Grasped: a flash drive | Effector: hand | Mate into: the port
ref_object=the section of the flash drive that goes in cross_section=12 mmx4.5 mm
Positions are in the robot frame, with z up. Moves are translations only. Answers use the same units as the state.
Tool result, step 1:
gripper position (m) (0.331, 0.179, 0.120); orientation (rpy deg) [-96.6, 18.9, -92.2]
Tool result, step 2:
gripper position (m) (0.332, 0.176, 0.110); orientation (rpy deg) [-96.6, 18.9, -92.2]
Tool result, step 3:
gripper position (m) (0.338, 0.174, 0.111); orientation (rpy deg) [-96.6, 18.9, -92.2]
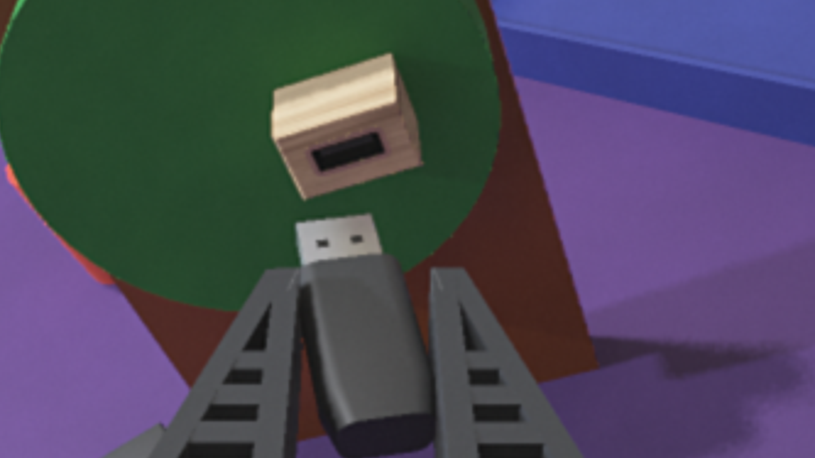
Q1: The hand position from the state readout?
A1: (0.338, 0.174, 0.111)
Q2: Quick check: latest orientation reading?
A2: [-96.6, 18.9, -92.2]
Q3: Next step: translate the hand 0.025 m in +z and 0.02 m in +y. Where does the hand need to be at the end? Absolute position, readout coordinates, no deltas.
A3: (0.338, 0.194, 0.136)
